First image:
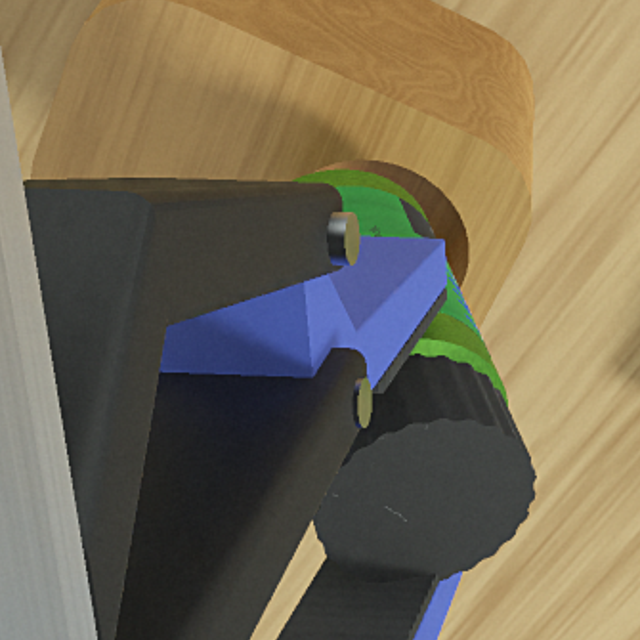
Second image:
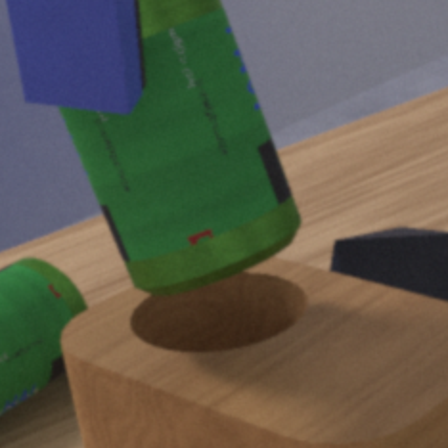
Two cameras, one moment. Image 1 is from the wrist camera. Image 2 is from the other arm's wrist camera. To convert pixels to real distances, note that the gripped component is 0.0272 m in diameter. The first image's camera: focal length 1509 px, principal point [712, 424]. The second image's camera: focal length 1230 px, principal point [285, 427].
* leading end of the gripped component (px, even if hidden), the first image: [332, 246]
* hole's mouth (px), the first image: [371, 249]
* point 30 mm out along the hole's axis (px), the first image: [350, 354]
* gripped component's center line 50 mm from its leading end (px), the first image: [419, 479]
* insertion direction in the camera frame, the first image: [-0.09, -0.56, 0.82]
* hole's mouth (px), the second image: [218, 309]
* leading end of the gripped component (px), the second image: [222, 264]
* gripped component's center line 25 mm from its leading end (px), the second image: [159, 104]
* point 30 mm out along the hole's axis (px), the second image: [192, 127]
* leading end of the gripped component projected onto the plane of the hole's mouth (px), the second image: [231, 327]
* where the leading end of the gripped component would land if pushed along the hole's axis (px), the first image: [341, 213]
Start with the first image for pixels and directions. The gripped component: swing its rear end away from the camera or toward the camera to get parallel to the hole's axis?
toward
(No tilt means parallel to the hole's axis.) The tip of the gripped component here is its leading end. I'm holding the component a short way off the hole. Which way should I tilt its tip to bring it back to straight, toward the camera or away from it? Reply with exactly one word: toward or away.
away
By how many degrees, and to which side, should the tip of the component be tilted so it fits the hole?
19° to the right
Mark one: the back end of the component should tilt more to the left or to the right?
left
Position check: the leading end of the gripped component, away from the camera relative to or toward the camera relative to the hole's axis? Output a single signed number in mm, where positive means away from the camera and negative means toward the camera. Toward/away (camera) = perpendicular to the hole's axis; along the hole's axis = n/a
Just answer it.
-5
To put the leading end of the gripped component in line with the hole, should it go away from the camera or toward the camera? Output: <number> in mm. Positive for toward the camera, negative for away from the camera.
-5
